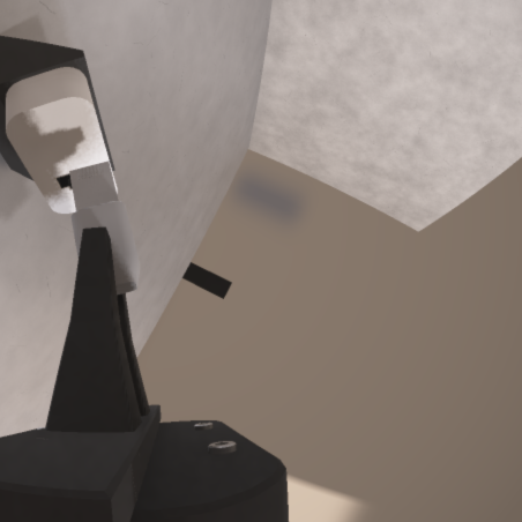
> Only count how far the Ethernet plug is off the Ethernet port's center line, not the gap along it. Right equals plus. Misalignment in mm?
6.1 mm
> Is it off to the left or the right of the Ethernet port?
right
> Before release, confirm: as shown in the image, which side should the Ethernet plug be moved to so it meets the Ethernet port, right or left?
Left
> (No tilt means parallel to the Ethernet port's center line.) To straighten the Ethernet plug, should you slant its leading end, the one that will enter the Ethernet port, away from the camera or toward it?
away
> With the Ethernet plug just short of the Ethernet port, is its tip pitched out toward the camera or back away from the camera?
Out toward the camera
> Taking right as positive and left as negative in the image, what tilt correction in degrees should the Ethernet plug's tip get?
-2°
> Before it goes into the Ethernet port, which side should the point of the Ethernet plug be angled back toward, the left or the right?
It should be angled back toward the left.
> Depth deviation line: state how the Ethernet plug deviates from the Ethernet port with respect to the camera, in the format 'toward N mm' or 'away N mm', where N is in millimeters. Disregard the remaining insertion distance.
toward 24.9 mm
